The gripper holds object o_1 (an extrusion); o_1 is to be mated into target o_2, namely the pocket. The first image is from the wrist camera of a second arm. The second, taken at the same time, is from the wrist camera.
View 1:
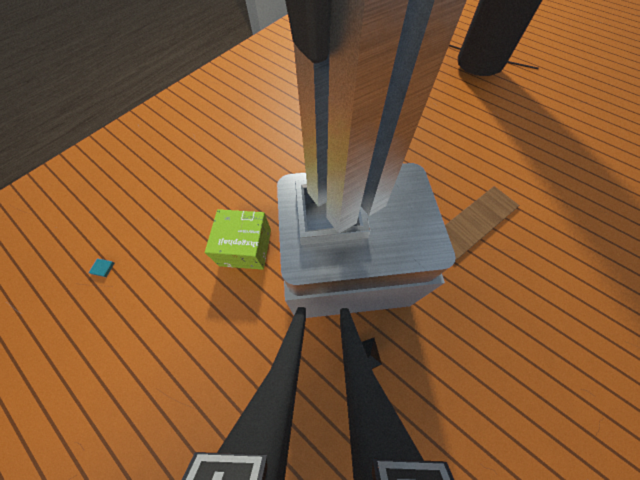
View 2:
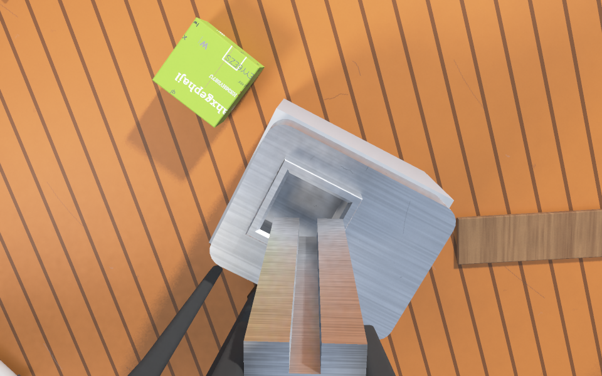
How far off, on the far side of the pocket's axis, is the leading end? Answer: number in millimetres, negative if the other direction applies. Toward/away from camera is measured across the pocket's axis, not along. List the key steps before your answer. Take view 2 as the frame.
View 2: leading end at (307, 250), pocket at (303, 217)
View 1: leading end at (346, 199), pocket at (330, 204)
Let g be the gap along the axis, d the offset away from view 2's camera, and s the offset to the right in view 2
s ≈ 2.4 mm
In view 2 it looks 14.7 mm out along the axis: 0.28 g + 0.96 d - 0.02 s = 14.7
In view 1 it looks 3.1 mm out along the axis: 0.55 g - 0.69 d + 0.48 s = 3.1
Solving: g = 16.7 mm, d = 10.5 mm
Answer: 10.5
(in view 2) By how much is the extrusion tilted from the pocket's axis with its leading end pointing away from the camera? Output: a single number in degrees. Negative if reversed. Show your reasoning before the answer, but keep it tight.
If it were straight, the extrusion would be seen about 20° from end-on
It's seen about 20° from end-on
Its back end leans 20 - 20 = 0°
Answer: 0
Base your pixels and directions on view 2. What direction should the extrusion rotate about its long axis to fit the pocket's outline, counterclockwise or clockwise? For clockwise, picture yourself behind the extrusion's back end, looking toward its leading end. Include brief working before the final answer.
Across its leading end, its midline runs from (273, 249) to (341, 251)
Matched to the pocket, that would run from (277, 235) to (337, 265)
So it's rolled about 26° counterclockwise
Answer: Clockwise
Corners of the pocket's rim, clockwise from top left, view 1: (303, 186), (352, 181), (360, 224), (307, 229)
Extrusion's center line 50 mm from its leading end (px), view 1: (356, 119)
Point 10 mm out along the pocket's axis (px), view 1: (331, 194)
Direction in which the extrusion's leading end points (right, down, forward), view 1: [0.01, 0.43, 0.90]
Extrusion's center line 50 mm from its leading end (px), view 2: (306, 299)
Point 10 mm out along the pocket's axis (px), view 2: (303, 223)
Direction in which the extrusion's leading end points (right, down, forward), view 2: [0.02, -0.22, 0.97]
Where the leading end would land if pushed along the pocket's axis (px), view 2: (307, 238)
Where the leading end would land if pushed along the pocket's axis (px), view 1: (343, 215)
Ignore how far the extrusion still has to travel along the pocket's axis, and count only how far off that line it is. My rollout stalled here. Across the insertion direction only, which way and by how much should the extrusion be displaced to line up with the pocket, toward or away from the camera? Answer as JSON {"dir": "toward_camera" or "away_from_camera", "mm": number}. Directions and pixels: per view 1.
{"dir": "away_from_camera", "mm": 6.8}
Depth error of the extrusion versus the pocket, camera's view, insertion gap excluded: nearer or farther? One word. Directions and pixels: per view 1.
nearer
